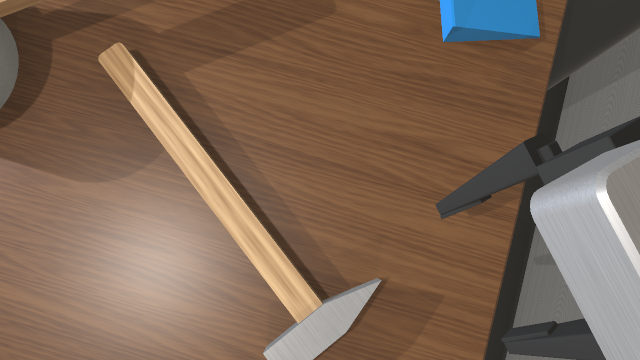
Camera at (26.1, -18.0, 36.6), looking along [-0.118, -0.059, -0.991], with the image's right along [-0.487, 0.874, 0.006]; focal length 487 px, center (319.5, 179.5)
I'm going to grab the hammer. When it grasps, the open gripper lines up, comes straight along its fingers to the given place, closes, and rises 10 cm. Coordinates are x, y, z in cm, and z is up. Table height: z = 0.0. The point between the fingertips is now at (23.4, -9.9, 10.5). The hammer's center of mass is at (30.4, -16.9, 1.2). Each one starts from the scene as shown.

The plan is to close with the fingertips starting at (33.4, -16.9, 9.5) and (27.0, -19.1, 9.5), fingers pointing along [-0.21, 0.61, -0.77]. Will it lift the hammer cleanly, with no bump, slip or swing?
No

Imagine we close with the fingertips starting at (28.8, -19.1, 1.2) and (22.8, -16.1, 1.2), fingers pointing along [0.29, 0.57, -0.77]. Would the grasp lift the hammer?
No

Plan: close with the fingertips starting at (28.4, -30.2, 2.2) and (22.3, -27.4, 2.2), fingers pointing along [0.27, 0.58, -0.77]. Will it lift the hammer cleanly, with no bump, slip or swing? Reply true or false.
false

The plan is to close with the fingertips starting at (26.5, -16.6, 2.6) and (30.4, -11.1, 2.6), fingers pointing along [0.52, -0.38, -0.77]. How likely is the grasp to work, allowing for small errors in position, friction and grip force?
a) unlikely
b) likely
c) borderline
c

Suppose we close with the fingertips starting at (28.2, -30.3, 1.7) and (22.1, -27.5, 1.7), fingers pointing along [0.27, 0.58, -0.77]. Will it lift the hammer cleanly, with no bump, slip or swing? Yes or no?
No
